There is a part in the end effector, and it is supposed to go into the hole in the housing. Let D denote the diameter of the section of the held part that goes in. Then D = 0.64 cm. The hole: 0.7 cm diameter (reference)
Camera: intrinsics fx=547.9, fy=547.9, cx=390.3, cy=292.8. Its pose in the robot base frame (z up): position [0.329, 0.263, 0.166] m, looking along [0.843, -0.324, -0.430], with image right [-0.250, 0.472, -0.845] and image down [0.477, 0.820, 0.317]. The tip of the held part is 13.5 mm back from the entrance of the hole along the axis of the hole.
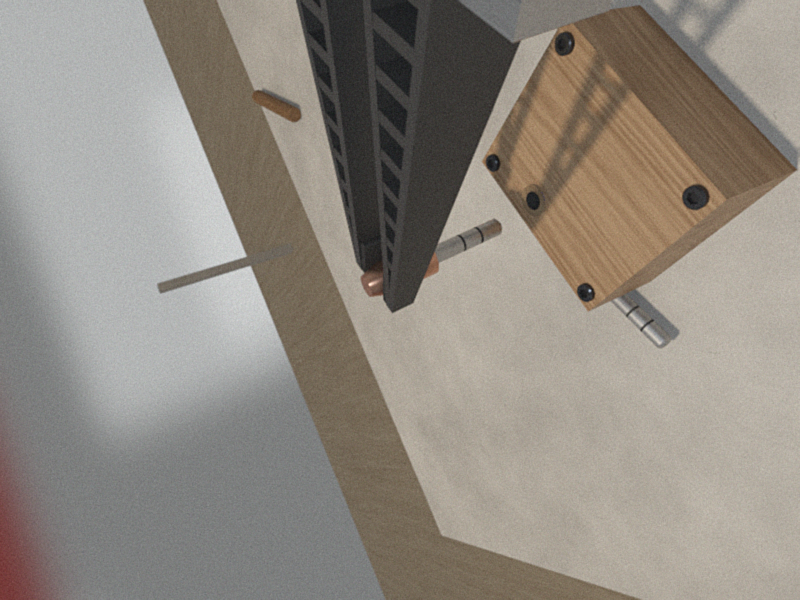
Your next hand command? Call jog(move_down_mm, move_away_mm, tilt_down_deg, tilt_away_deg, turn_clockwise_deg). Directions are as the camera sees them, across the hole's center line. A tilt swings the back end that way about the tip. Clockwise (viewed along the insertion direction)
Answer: jog(-4.6, -6.1, -5, -7, 0)
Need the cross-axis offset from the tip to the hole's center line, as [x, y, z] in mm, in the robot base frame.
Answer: [-7.4, -1.6, 0.0]
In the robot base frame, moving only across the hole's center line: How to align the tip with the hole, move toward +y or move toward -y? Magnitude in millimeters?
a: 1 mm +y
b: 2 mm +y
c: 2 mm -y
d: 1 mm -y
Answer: c
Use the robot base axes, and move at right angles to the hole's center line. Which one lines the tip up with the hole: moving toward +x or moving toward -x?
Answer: -x
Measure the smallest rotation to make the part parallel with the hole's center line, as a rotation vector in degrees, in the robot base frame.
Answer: [2, -8, 0]
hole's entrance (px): (533, 200)
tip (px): (498, 225)
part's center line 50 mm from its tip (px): (379, 280)
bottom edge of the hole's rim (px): (535, 210)
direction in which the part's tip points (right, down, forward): [0.86, -0.40, 0.31]
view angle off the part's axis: 59°
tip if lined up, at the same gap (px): (504, 210)
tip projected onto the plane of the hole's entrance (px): (526, 216)
